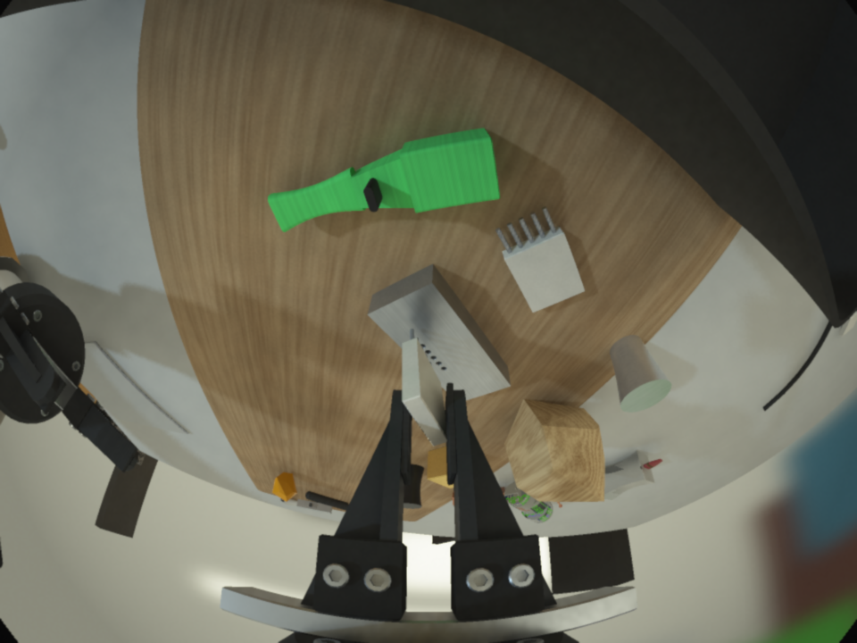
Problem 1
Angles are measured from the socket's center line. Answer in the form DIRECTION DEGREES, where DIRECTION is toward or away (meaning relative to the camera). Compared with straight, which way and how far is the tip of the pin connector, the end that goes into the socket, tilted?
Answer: away 14.3
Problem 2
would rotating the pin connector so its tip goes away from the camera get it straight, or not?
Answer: no
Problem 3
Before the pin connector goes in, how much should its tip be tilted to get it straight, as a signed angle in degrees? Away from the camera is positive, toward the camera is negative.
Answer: -14.3°
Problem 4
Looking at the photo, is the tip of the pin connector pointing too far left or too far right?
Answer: It's pointing too far left.
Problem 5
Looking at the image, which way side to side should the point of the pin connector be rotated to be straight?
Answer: Right
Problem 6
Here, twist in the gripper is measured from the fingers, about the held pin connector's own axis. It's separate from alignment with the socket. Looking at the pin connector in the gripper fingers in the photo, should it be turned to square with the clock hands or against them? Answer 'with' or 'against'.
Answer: with
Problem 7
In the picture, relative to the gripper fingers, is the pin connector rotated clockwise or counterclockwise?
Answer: It's rotated counterclockwise.
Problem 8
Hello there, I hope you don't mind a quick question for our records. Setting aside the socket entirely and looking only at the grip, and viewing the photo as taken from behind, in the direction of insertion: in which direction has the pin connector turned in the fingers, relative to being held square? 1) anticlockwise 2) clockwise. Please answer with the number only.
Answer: 1
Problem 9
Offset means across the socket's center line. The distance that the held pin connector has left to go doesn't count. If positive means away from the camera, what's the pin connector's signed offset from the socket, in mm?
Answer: -8.8 mm
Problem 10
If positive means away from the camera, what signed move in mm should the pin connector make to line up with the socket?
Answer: +8.8 mm
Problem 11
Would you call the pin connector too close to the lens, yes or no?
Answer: Yes
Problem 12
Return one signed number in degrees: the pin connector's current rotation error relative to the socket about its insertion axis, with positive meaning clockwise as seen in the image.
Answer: 9.9
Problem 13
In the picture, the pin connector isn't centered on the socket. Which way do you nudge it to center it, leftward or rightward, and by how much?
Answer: Rightward, 4.3 mm
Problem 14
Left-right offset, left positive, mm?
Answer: 4.3 mm
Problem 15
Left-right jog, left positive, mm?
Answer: -4.3 mm
